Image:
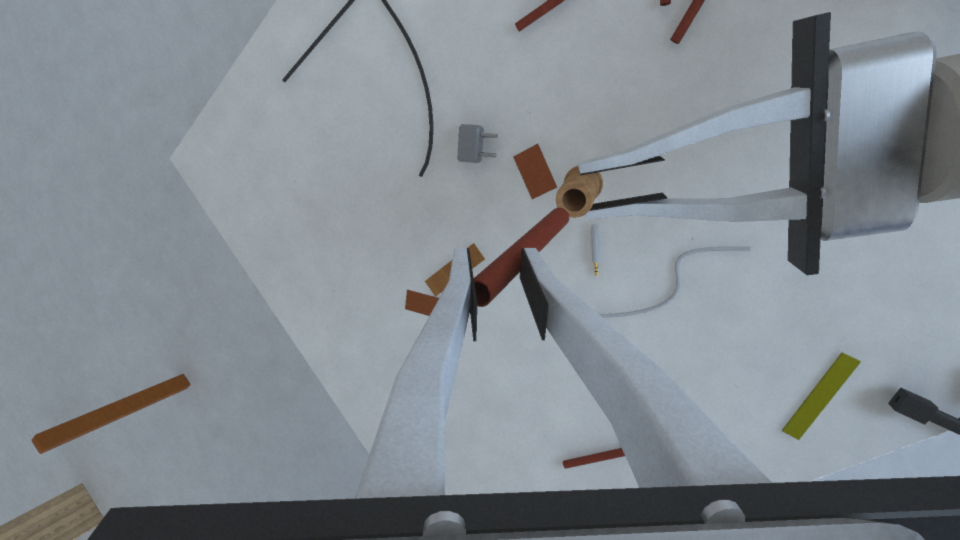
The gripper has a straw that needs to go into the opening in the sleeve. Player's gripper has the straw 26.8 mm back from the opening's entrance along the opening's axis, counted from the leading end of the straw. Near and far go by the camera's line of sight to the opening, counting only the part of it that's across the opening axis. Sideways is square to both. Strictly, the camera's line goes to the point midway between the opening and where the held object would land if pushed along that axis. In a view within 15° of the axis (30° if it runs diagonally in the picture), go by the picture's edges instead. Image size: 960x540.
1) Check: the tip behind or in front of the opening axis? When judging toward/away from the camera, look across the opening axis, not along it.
Behind

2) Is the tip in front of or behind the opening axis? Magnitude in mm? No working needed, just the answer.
Behind, 1 mm

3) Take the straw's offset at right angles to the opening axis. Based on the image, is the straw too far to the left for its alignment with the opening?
Yes

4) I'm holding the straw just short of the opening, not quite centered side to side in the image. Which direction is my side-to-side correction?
Rightward.

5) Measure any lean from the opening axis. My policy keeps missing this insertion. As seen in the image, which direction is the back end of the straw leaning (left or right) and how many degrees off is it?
Left, 7 degrees

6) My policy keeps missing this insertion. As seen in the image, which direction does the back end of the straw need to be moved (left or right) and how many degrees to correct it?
Right, 7 degrees

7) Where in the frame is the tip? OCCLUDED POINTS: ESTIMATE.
(559,217)

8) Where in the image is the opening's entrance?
(574,200)

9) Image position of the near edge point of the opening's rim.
(579,190)

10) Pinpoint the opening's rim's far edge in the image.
(568,210)

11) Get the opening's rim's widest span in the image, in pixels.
24 px

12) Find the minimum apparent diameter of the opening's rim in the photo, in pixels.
23 px

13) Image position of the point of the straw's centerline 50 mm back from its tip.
(516,258)

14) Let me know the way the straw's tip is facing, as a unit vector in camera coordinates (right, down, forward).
[0.44, -0.37, 0.82]

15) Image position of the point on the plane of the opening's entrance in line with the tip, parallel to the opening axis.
(569,200)
